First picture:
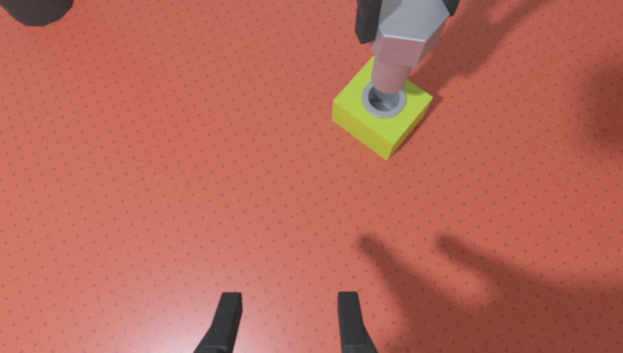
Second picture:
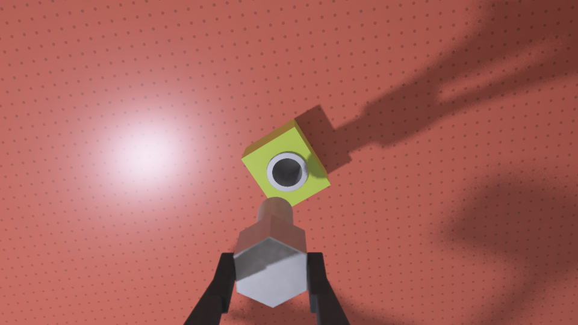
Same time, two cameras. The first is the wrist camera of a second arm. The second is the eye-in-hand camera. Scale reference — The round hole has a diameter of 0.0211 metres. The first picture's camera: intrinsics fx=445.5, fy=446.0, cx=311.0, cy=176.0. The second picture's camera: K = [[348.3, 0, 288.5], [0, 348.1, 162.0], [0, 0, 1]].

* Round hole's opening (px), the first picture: (383, 96)
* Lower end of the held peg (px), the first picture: (389, 77)
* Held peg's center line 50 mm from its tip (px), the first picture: (405, 20)
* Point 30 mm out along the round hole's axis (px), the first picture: (390, 73)
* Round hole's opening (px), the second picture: (287, 172)
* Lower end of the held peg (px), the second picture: (275, 212)
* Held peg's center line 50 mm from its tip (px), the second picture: (272, 262)
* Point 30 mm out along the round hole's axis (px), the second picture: (287, 189)
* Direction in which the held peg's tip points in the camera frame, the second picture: [0.00, -0.31, 0.95]
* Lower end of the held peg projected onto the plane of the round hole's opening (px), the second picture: (277, 184)
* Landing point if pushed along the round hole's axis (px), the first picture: (379, 112)
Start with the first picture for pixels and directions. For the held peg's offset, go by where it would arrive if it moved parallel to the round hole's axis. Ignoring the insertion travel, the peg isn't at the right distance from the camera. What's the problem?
It's too close to the camera.
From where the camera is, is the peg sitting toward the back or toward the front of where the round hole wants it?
front
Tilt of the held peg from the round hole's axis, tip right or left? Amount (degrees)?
0.0 degrees
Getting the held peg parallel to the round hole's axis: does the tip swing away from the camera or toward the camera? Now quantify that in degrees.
0.0 degrees
